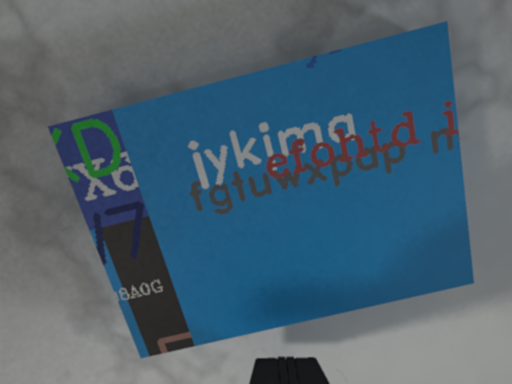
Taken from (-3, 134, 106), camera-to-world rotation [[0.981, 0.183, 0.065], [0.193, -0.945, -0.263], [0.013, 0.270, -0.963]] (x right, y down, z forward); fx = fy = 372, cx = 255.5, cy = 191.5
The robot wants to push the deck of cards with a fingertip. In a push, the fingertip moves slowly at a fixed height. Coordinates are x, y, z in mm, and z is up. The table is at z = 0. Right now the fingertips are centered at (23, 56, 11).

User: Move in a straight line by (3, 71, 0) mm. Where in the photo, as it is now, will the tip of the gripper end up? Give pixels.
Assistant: (354, 142)

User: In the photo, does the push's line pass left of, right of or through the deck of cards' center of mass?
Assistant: Right of it

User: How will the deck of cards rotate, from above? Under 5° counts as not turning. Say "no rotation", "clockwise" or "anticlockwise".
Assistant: anticlockwise

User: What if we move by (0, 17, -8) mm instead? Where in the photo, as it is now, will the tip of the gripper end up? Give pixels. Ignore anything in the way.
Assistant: (295, 302)
